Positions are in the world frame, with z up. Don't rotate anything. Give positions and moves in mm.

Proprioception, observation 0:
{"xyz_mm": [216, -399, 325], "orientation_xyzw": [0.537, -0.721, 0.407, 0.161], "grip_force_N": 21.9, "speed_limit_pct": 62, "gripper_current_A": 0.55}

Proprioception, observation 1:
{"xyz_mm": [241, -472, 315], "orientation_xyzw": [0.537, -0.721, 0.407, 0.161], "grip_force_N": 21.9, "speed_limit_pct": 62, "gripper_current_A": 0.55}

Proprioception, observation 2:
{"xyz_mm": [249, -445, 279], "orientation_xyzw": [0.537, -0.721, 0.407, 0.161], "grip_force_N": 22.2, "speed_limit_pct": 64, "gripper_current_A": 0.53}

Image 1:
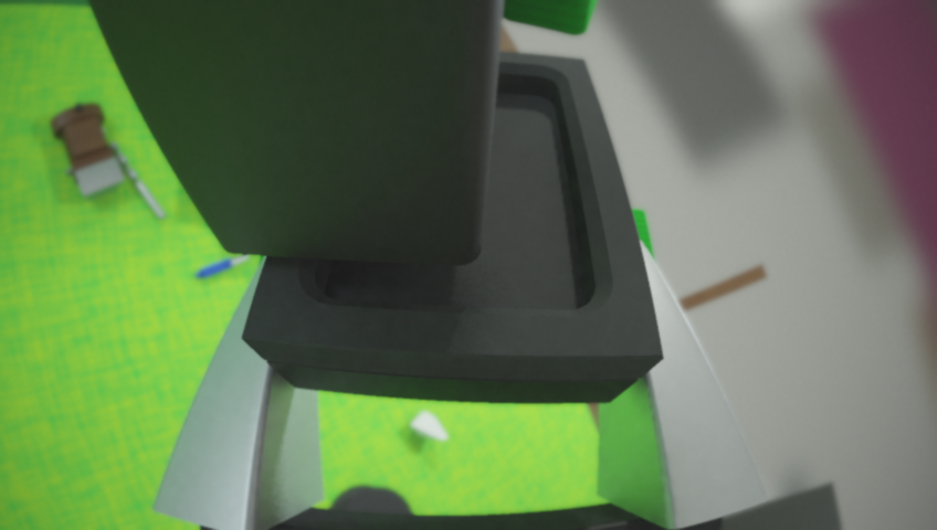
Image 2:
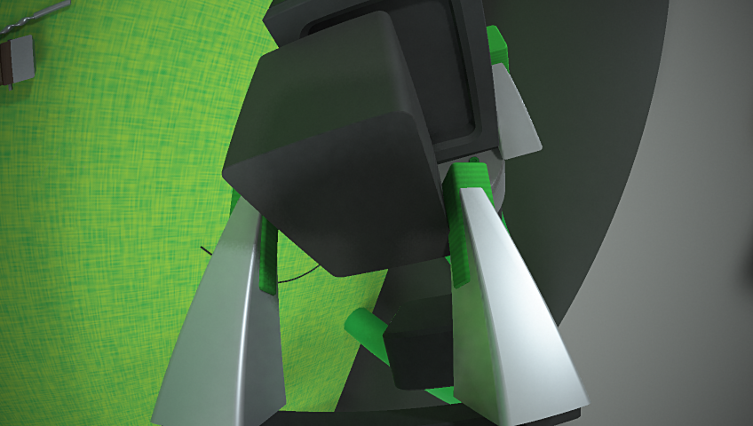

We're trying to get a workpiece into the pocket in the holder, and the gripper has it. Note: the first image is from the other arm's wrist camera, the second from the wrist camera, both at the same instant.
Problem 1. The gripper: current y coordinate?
-445

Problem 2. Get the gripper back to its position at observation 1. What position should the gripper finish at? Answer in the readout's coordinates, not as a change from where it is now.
[241, -472, 315]
